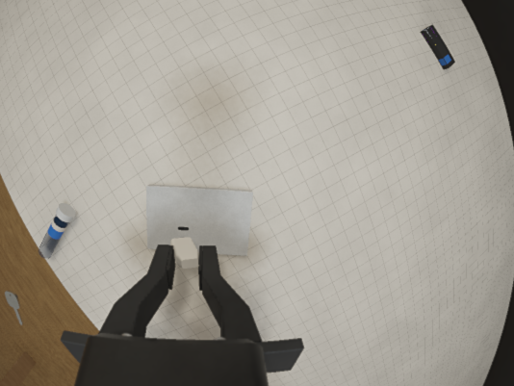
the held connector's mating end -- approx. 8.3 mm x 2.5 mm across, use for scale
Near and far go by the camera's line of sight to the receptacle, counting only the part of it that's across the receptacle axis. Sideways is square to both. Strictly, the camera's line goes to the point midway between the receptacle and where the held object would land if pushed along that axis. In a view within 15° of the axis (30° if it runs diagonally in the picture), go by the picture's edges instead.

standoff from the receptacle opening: 16.7 mm

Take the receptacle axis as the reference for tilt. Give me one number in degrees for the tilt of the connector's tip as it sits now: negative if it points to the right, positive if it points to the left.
+19°

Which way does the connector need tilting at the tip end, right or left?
Right
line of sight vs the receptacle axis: 20°
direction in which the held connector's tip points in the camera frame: [-0.35, -0.31, 0.88]
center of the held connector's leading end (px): [179, 239]
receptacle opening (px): [183, 228]
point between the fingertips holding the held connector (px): [187, 255]

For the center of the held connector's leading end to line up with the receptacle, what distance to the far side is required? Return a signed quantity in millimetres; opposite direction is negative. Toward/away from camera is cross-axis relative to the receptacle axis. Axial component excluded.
-2.1

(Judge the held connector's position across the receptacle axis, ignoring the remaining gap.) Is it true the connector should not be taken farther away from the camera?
Yes
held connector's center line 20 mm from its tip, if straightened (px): [173, 249]
